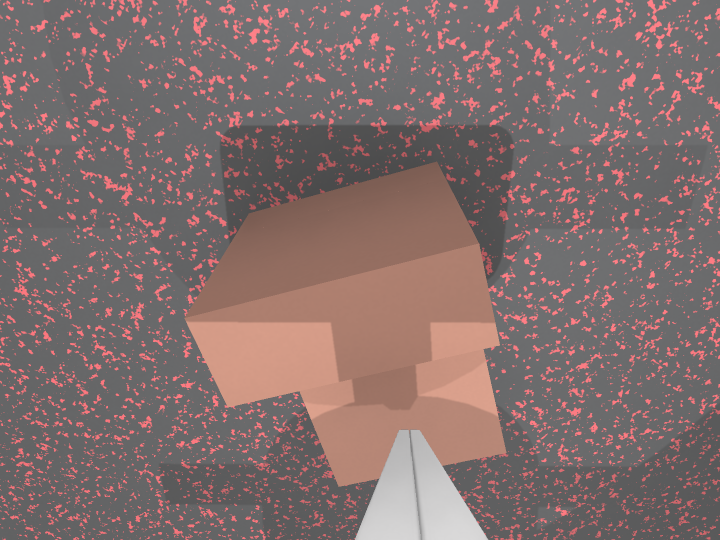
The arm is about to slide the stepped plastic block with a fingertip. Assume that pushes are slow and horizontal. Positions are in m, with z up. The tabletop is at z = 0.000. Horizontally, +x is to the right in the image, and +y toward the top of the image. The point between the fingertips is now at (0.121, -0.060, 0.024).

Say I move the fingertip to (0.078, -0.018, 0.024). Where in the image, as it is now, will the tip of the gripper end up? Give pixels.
(201, 271)

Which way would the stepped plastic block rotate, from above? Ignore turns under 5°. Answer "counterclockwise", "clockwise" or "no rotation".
clockwise

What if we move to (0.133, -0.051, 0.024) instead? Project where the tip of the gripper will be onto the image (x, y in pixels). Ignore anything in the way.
(464, 407)

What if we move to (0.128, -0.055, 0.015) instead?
(436, 397)

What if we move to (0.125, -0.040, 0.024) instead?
(432, 367)
